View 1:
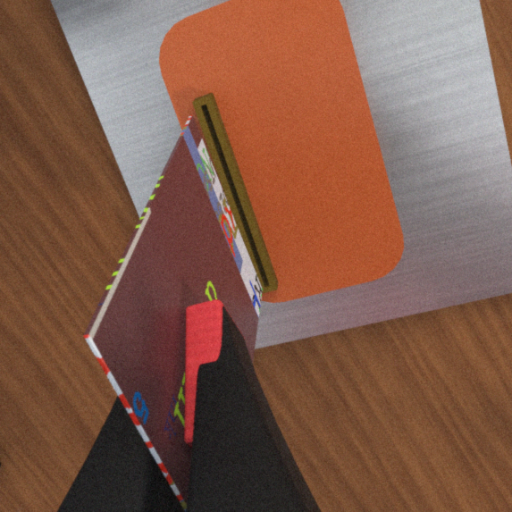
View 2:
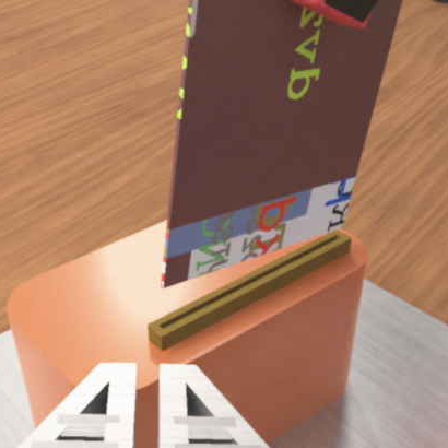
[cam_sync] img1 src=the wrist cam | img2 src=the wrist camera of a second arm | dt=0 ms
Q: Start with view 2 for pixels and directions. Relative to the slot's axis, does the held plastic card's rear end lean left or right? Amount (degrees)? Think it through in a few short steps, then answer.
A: Leading end at (259, 255)
50 mm back along its center line: (305, 16)
If it were straight, that would be at (269, 19)
The difference has a component of 36.1 px right
At about 5.71 px/mm, that's 36.1 / 5.71 = 6.3 mm
Its rear end leans asin(6.3 / 50) = 7° that way, so its leading end points left
Answer: 7° right
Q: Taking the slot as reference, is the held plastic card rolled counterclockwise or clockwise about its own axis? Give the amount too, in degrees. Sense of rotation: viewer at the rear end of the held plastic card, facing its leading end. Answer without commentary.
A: 0°
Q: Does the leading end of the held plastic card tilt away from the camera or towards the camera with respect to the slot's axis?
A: towards
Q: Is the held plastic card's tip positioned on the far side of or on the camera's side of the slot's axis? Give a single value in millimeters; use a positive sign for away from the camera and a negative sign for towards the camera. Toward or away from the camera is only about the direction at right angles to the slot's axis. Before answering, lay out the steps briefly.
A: View 2: leading end at (259, 255), slot at (256, 278)
View 1: leading end at (228, 208), slot at (236, 200)
Let g be the gap along the axis, d the offset away from view 2's camera, and s the offset to the right in view 2
s ≈ 0.4 mm
In view 2 it looks 5.1 mm out along the axis: 0.81 g + 0.58 d = 5.1
In view 1 it looks -1.4 mm across the axis (right is positive): 0.99 d - 0.12 s = -1.4
Solving: g = 7.3 mm, d = -1.4 mm
Answer: -1.4
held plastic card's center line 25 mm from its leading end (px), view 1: (215, 258)
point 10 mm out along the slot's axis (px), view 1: (232, 212)
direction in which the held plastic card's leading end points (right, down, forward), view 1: [0.16, -0.53, 0.83]
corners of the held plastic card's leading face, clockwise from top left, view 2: (165, 285), (335, 227), (338, 229), (168, 287)
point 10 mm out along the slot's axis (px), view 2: (258, 241)
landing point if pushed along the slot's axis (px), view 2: (258, 281)
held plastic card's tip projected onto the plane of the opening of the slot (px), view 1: (231, 199)
